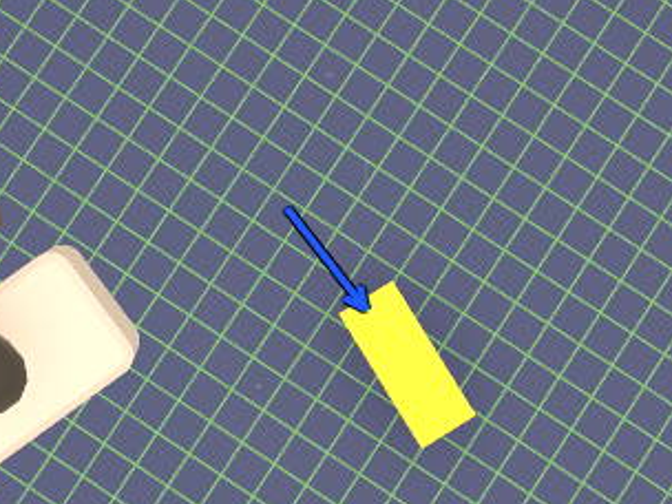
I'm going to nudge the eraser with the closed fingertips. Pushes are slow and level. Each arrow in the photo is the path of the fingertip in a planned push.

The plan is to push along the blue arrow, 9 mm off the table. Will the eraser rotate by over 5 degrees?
No
